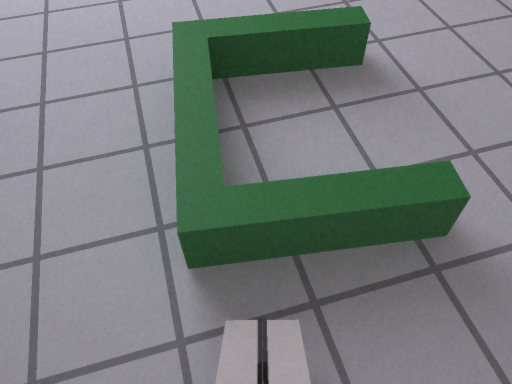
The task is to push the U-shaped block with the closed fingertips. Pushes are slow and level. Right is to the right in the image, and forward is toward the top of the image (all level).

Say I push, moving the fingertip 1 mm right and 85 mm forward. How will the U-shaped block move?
It slides along with almost no turn.

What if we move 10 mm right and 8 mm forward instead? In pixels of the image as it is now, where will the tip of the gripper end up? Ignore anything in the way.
(290, 312)
